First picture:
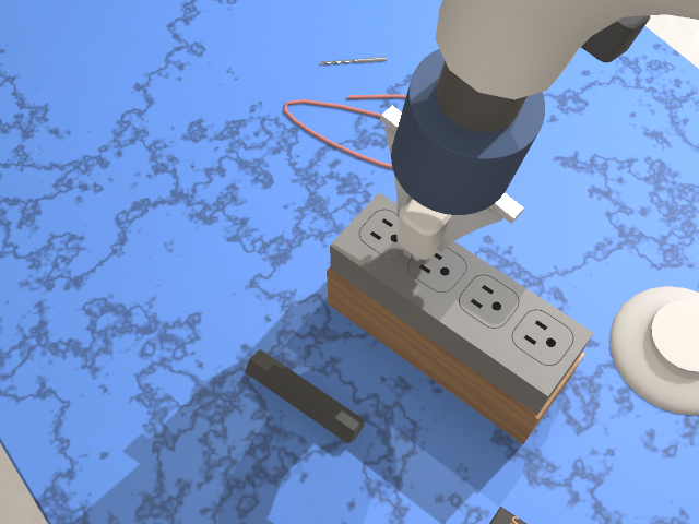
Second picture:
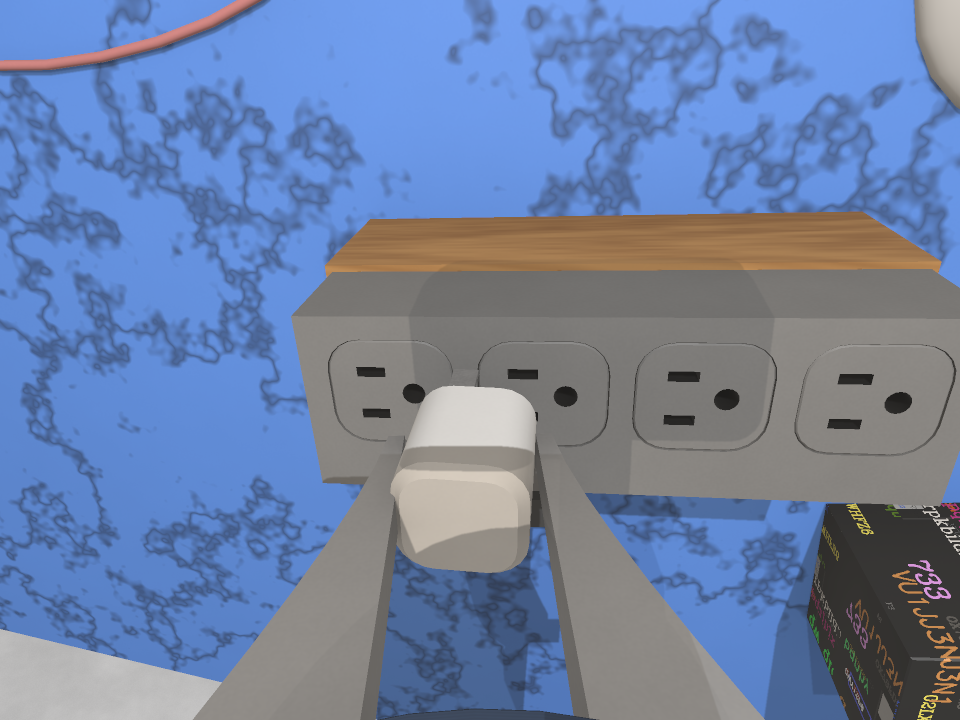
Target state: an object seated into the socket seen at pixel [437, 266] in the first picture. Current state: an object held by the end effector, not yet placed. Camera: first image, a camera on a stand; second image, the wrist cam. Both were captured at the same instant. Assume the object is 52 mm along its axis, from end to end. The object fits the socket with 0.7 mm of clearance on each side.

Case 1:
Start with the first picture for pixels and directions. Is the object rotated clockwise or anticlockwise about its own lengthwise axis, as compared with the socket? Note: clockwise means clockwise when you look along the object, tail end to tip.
Clockwise
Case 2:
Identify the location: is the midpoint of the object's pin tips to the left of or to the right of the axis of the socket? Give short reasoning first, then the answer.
Tip at (419, 253), socket at (437, 266)
Gap along the axis ≈ 0.2 mm
Pushed straight in, it lands at (419, 253)
Its miss has a component of 19.8 px to the left
Scale that way ≈ 1.55 px/mm
Offset = 19.8 / 1.55 = 12.8 mm
Final answer: Left
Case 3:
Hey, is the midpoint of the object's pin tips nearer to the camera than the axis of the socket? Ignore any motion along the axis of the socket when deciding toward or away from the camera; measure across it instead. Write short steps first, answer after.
The first picture: tip at (419, 253), socket at (437, 266)
The second picture: tip at (486, 393), socket at (542, 396)
Let g be the gap along the axis, d the offset away from the first picture's camera, and s the offset to the right in the first picture
s ≈ -12.8 mm
In the first picture it looks 6.2 mm out along the axis: 0.49 g + 0.87 d + 0.02 s = 6.2
In the second picture it looks 0.2 mm out along the axis: 0.5 g - 0.75 d - 0.44 s = 0.2
Solving: g = 0.1 mm, d = 7.3 mm
Final answer: No
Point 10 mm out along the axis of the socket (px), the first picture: (438, 259)
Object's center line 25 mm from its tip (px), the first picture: (422, 233)
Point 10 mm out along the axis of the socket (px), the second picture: (541, 416)
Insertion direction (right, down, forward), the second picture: [0.12, -0.46, 0.88]
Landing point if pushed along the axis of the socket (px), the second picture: (486, 393)
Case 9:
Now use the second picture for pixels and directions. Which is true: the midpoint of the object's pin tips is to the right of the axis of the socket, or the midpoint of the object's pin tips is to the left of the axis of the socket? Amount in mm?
14.6 mm left
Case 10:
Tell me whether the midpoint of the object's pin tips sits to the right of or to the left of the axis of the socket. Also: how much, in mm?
14.6 mm left
